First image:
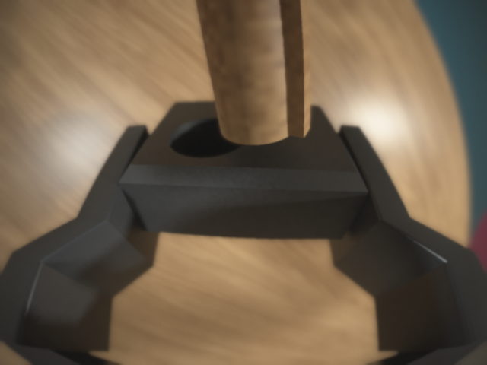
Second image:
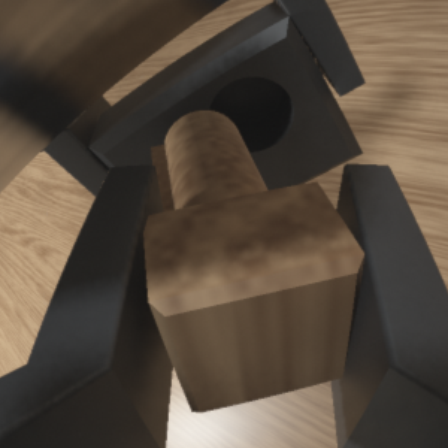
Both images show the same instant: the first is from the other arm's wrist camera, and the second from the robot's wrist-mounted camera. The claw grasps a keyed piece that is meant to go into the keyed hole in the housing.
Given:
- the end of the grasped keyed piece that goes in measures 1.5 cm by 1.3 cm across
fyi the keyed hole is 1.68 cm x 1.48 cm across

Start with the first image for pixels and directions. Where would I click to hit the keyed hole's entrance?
(207, 134)

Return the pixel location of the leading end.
(258, 124)

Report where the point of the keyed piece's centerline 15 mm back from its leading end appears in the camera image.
(248, 36)

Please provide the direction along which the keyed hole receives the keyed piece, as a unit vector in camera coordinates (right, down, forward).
[-0.01, 0.74, 0.67]

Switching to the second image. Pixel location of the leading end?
(202, 145)

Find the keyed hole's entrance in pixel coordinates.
(251, 116)

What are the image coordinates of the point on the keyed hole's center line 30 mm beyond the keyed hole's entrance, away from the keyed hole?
(280, 228)

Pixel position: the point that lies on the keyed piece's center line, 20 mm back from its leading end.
(223, 210)

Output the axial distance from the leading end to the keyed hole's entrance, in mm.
3.1

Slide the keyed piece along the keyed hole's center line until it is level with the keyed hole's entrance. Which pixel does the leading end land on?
(202, 136)

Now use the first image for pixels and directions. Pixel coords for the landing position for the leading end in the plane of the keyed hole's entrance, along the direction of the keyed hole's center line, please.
(257, 140)

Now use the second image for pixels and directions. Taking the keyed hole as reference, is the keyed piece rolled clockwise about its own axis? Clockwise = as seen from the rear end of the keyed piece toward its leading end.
yes

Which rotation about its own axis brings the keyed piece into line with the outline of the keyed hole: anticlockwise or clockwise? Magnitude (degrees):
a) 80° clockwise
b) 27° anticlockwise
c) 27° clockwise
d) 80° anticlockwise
b

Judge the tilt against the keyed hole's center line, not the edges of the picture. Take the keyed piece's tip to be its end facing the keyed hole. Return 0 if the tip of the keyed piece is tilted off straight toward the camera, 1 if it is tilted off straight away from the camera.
1

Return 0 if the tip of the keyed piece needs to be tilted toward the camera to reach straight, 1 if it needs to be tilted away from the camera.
0

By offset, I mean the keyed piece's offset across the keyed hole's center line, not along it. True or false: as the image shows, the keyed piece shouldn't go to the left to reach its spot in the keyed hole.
True

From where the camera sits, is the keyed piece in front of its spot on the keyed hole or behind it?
behind

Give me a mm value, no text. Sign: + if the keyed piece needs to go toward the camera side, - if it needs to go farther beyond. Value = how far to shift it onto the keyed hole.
2.7

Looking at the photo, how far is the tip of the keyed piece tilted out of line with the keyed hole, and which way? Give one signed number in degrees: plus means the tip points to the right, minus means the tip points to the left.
-7°

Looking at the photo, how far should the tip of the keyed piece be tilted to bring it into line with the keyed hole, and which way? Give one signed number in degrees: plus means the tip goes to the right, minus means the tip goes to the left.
7°

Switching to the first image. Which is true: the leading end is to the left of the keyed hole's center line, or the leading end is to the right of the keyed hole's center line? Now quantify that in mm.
9.1 mm right

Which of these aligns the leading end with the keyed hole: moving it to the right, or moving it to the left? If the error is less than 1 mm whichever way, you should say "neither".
left
